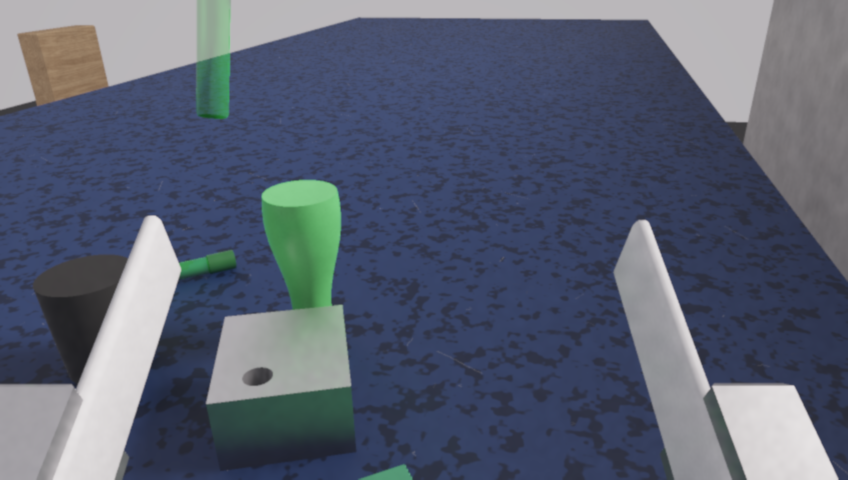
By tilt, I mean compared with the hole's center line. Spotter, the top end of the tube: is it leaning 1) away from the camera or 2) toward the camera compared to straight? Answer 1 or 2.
1
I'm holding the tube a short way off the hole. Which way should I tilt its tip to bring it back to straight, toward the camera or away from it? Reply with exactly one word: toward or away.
away
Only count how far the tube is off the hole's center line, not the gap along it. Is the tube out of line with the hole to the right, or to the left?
left
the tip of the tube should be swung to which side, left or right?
right
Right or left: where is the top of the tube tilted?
right
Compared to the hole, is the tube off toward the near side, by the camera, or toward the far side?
Toward the far side, 8 mm.
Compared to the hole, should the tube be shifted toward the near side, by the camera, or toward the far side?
Toward the near side, 8 mm.
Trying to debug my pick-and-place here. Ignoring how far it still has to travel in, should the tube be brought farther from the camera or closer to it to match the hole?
Closer
